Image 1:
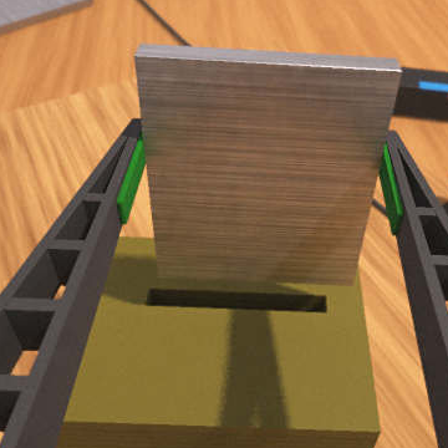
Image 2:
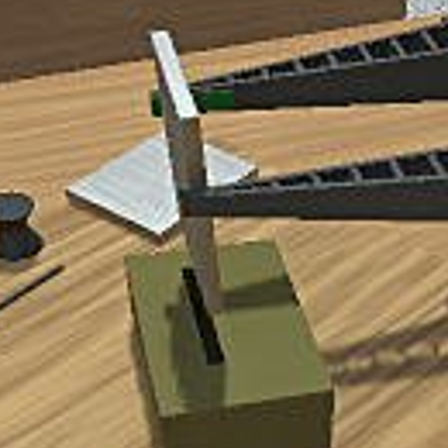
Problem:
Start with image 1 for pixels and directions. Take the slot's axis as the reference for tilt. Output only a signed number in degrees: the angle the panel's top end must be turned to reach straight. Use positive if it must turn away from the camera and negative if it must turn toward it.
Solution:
-3.6
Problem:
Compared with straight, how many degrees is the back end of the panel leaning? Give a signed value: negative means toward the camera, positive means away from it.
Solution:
+3.6°
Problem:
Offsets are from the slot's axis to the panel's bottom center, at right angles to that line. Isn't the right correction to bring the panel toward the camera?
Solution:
No
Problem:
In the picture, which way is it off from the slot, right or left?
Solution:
right
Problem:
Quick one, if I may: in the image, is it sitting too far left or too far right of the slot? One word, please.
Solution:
right
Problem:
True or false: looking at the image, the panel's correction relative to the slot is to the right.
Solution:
False
